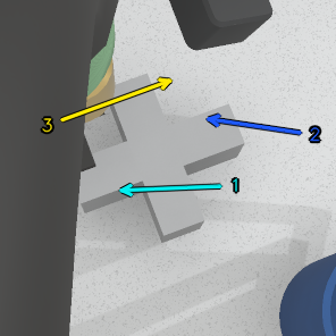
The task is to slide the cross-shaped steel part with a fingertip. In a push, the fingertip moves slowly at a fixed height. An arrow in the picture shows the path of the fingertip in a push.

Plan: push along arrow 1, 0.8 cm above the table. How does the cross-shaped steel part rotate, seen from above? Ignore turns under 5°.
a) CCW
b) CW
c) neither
b
